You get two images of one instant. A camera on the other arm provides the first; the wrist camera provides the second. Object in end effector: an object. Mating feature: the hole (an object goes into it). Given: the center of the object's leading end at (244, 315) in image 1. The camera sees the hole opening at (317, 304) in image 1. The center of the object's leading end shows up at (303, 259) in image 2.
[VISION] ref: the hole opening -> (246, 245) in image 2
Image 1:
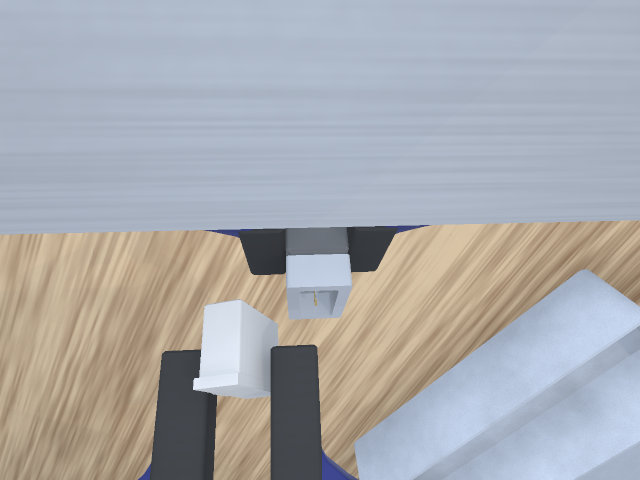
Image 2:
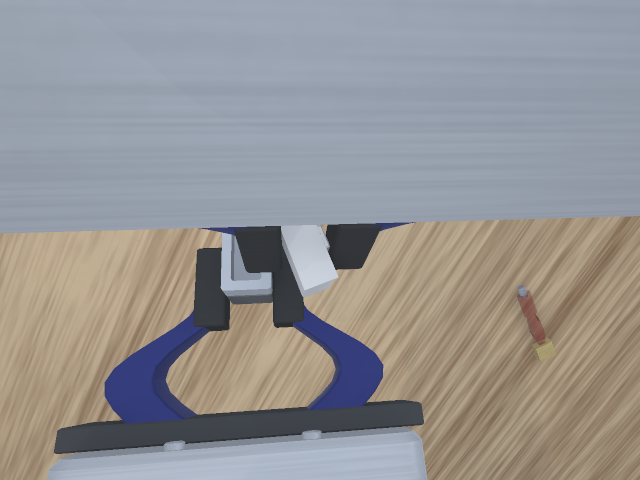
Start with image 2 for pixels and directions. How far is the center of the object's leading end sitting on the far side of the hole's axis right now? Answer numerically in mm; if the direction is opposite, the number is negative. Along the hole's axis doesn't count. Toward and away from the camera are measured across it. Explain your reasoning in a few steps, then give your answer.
Image 2: leading end at (303, 259), hole at (246, 245)
Image 1: leading end at (244, 315), hole at (317, 304)
Let g be the gap along the axis, d the offset away from image 2's camera, and s the offset to the right in image 2
s ≈ 16.4 mm
In image 2 it looks -8.9 mm out along the axis: 0.34 g + 0.92 d - 0.19 s = -8.9
In image 1 it looks 1.4 mm out along the axis: 0.96 g + 0.28 d + 0.01 s = 1.4
Solving: g = 3.5 mm, d = -7.6 mm
Final answer: -7.6
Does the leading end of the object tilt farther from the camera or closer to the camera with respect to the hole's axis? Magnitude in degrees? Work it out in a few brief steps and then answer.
If it were straight, the object would be seen about 17° from end-on
It's seen about 15° from end-on
Its back end leans 17 - 15 = 2° closer to the camera, so its leading end points farther from the camera
Final answer: farther, 2°
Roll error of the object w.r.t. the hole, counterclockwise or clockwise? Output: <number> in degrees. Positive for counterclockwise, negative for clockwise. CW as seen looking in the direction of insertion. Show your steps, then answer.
Across its leading end, its midline runs from (289, 264) to (316, 254)
Matched to the hole, that would run from (289, 260) to (317, 259)
So it's rolled about 19° counterclockwise
Final answer: +19
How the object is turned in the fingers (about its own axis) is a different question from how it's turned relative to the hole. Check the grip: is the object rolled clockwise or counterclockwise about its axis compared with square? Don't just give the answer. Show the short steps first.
Across its leading end, its midline runs from (289, 264) to (316, 254)
Square in the fingers, that would run from (289, 260) to (317, 259)
So it's rolled about 19° counterclockwise
Final answer: counterclockwise
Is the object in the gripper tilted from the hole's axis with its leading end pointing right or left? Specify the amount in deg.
right, 1°
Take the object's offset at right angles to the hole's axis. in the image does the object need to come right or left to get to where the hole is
left
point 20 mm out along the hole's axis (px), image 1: (321, 390)
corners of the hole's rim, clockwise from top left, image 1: (299, 291), (339, 290), (331, 315), (299, 316)
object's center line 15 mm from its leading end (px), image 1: (243, 385)
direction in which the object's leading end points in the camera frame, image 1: [-0.07, -0.88, 0.47]
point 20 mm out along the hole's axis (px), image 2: (238, 220)
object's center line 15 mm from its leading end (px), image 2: (304, 244)
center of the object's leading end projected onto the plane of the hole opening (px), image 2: (303, 263)
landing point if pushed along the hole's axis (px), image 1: (245, 299)
